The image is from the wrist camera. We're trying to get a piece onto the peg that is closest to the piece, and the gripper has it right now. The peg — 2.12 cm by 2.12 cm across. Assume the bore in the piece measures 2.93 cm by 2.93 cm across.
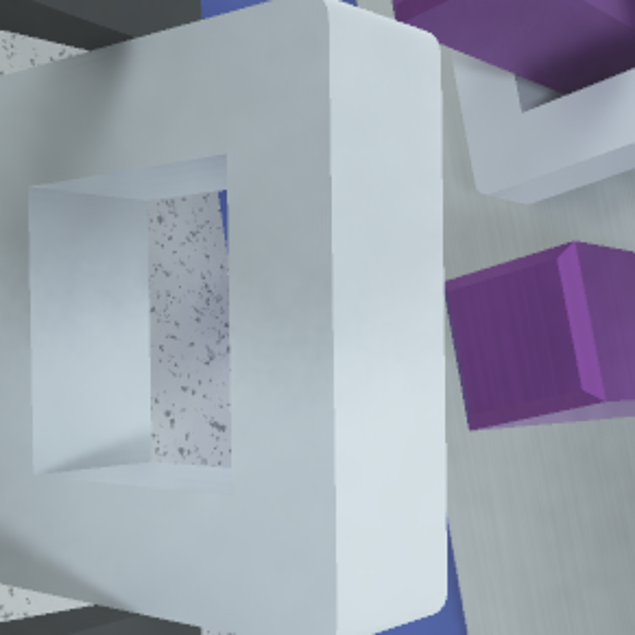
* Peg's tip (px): [512, 338]
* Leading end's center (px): [240, 329]
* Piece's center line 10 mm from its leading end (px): [164, 328]
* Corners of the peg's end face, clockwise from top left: [448, 291], [556, 258], [582, 389], [470, 414]
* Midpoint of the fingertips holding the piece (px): [184, 329]
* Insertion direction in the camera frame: [0.59, 0.00, 0.81]
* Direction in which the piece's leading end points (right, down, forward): [0.62, -0.02, 0.79]
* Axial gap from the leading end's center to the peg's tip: 43.7 mm
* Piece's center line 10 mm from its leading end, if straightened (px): [167, 326]
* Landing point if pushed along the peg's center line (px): [468, 337]
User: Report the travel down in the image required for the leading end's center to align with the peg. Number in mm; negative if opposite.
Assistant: 0.0
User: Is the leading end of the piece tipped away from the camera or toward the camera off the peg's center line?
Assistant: Toward
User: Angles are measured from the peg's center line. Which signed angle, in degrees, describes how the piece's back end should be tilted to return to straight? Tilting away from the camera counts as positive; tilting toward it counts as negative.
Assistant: -2.0°
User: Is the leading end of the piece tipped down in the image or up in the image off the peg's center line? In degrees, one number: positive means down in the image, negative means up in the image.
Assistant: -1.3
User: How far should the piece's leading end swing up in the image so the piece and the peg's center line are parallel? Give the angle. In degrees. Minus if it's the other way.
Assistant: -1.3
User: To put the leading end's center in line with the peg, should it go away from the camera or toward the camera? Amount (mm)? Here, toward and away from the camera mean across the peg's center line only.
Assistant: Toward, 6.9 mm
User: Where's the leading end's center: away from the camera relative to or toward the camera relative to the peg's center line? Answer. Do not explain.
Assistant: Away
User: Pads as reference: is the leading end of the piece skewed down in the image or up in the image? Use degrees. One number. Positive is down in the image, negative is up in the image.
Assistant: -1.2
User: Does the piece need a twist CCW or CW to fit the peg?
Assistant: It needs a 12.2° twist CCW.
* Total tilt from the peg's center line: 2.4 degrees
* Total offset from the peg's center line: 6.9 mm
